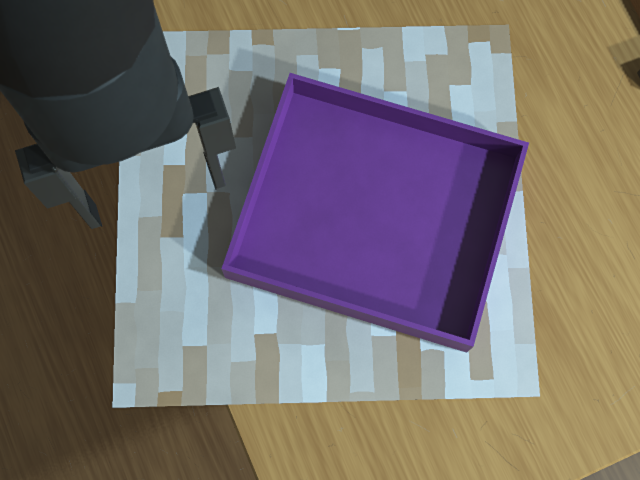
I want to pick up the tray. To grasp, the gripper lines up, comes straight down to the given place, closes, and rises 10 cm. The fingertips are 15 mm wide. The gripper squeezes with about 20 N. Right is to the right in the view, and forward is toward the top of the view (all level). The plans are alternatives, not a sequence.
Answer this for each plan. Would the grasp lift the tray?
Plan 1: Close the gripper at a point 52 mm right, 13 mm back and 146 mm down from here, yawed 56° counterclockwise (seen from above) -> No.
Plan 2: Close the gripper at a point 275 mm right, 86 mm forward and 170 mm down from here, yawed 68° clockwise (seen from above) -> No.
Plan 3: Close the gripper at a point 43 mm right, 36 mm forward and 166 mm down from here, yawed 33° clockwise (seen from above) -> Yes.
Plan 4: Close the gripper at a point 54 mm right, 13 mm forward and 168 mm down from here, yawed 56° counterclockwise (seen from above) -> Yes.
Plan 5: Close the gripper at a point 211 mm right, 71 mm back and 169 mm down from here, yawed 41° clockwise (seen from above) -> No.
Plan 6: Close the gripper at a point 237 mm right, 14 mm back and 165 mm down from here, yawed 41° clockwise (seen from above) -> Yes.
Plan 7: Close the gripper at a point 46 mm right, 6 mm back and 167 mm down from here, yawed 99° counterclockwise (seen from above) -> No.
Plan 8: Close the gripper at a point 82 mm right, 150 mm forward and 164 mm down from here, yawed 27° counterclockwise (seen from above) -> No.
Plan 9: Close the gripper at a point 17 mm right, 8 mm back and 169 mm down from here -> Yes.
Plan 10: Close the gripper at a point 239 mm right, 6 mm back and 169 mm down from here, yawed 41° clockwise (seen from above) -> Yes.
